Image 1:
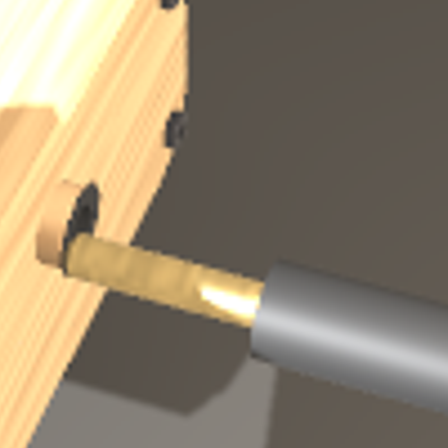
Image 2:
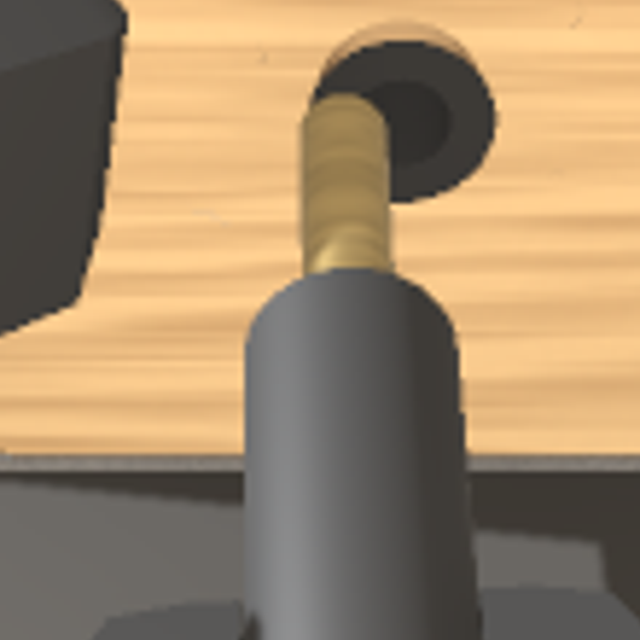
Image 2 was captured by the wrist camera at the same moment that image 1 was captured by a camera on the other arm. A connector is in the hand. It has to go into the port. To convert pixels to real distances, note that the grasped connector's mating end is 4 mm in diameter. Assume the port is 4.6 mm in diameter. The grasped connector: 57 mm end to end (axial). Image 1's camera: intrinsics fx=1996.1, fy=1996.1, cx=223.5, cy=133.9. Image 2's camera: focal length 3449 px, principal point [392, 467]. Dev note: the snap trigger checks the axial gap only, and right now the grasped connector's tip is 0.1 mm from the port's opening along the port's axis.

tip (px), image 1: [70, 253]
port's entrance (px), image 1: [80, 229]
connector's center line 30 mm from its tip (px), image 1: [403, 346]
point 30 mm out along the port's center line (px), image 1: [411, 320]
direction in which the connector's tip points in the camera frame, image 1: [-0.94, -0.24, 0.23]
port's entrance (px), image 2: [401, 122]
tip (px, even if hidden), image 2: [342, 126]
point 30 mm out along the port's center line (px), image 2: [427, 531]
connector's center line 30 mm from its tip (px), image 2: [358, 536]
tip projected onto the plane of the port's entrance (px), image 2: [342, 124]
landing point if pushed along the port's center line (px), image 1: [68, 253]
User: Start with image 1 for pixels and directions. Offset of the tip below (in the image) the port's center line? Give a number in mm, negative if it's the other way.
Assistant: 2
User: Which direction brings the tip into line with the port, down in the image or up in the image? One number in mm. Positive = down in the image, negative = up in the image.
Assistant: -2
